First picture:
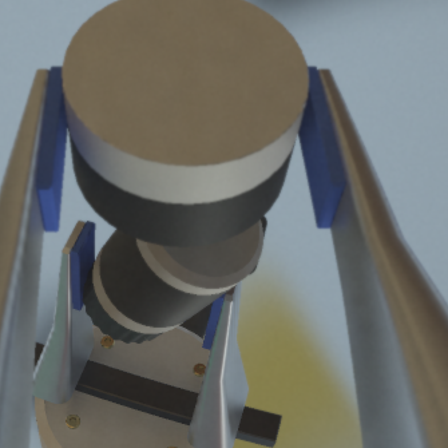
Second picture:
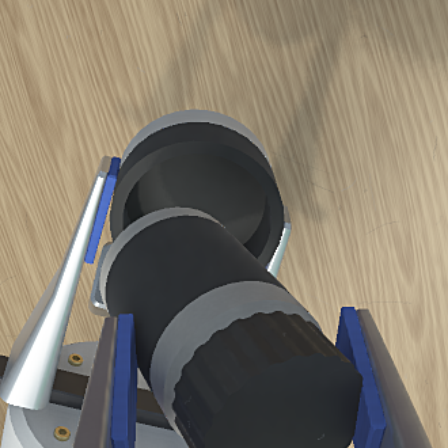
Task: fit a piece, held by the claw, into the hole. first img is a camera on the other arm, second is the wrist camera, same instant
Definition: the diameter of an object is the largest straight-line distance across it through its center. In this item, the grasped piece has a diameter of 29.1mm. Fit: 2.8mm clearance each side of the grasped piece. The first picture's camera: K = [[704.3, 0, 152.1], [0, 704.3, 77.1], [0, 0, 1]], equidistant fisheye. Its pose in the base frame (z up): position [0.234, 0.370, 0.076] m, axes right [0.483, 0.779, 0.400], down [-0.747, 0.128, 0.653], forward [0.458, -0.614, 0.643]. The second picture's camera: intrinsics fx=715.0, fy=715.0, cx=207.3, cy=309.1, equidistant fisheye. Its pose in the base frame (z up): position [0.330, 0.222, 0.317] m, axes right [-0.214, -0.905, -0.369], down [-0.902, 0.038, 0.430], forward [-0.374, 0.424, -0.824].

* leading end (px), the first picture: [207, 221]
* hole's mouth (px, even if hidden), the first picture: [180, 153]
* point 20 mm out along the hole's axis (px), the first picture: [176, 210]
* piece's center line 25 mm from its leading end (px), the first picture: [166, 261]
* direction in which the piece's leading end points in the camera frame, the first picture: [0.34, -0.56, -0.76]
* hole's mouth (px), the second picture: [197, 223]
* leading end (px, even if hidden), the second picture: [165, 269]
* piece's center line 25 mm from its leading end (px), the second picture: [213, 332]
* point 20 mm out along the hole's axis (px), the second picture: [199, 265]
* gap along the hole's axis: 2.2 cm
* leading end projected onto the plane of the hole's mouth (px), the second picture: [167, 221]
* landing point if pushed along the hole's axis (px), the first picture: [216, 159]
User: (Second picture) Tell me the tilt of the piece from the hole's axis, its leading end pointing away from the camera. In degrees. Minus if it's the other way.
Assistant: +1
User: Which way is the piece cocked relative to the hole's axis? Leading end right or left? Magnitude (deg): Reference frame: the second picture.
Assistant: 20° left
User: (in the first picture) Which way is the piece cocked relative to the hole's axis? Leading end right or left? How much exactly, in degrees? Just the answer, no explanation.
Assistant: 20° right
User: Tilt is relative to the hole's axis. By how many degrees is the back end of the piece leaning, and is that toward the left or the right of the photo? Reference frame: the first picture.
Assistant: 20°, toward the left.
